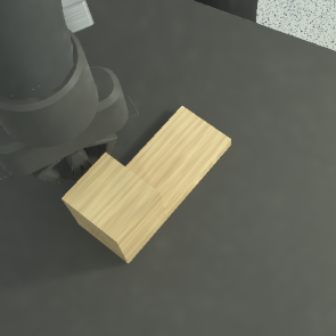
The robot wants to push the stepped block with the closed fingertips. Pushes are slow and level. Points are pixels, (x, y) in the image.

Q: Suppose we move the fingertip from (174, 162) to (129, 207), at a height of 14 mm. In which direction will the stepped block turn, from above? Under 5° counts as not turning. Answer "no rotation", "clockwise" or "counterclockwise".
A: no rotation
